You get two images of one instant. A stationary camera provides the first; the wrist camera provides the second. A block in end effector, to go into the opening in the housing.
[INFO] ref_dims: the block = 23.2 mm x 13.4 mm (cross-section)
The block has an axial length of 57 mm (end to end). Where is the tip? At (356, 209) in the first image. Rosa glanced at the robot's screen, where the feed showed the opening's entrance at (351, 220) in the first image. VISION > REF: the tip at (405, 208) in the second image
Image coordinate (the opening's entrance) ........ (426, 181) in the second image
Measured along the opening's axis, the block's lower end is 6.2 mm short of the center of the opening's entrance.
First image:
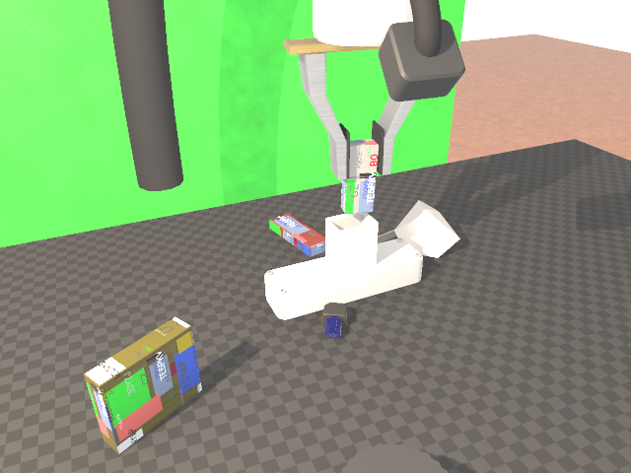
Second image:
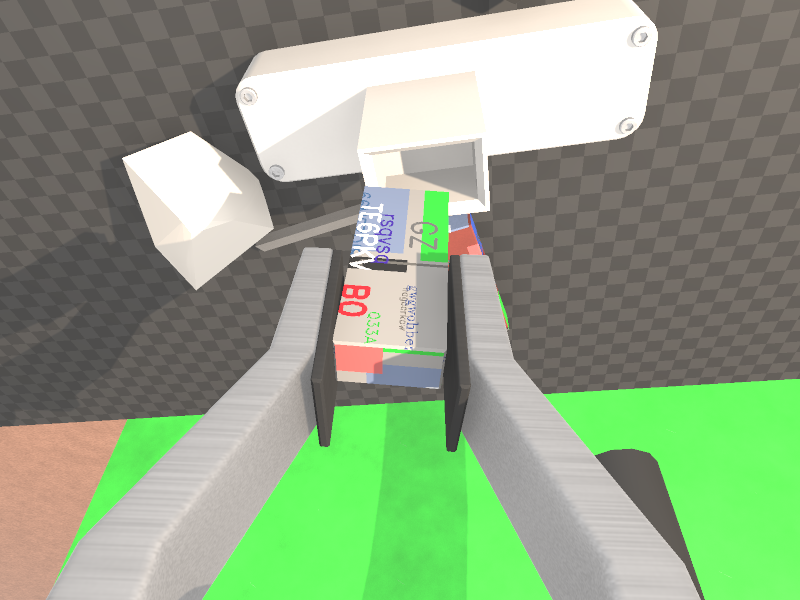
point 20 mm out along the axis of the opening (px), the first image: (352, 197)
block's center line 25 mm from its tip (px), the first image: (358, 181)
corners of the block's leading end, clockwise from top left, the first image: (341, 207), (367, 205), (371, 212), (345, 214)
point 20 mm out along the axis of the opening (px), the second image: (427, 223)
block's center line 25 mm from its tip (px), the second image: (399, 266)
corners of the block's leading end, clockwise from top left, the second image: (366, 186), (446, 192), (442, 228), (367, 222)
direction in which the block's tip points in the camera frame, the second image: [0.07, -0.71, 0.70]
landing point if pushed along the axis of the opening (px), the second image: (406, 195)
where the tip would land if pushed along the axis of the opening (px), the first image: (356, 216)
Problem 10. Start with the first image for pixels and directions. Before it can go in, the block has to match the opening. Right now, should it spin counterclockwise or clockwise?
counterclockwise
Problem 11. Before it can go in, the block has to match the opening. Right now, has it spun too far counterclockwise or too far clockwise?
clockwise
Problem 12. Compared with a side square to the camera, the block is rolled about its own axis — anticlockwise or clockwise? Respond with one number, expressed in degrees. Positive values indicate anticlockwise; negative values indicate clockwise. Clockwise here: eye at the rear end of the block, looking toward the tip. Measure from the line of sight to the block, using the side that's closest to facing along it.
19
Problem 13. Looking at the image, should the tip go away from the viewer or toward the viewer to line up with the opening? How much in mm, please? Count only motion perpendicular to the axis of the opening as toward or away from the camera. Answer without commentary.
6.5 mm toward
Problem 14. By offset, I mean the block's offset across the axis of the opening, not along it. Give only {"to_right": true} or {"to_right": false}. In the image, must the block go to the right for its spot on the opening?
{"to_right": false}
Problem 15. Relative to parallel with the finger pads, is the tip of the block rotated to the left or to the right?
left
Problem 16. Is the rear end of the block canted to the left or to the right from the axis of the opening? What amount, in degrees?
2° right
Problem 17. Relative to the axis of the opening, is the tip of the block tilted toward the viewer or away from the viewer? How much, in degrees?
1° toward
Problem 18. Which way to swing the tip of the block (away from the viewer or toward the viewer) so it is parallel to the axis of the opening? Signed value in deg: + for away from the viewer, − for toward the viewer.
1
